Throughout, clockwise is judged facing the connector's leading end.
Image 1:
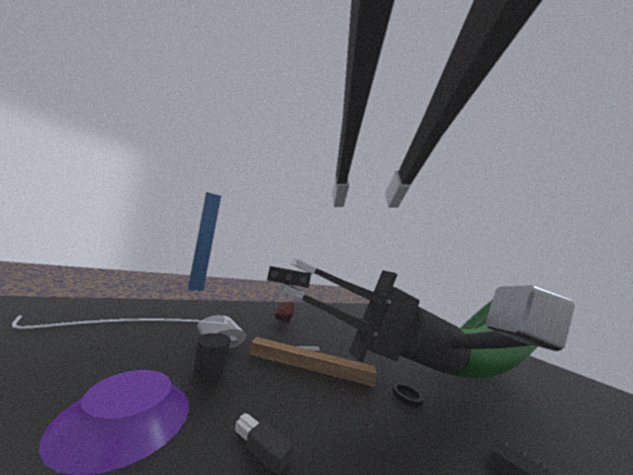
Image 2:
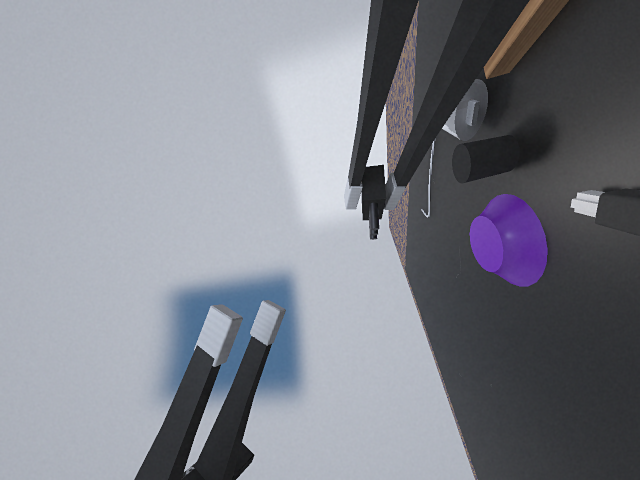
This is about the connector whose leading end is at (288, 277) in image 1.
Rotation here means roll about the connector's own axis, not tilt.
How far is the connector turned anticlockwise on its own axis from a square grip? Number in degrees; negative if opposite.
15

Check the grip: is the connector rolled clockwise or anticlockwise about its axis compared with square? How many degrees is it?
15 deg anticlockwise
